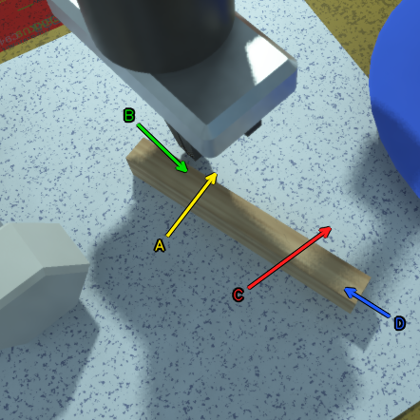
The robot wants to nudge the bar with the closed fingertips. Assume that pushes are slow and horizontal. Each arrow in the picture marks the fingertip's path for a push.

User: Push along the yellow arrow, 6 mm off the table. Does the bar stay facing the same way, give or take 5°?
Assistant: No.

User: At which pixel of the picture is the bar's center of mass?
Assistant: (242, 221)

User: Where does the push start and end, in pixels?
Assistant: From (167, 235) to (214, 174)
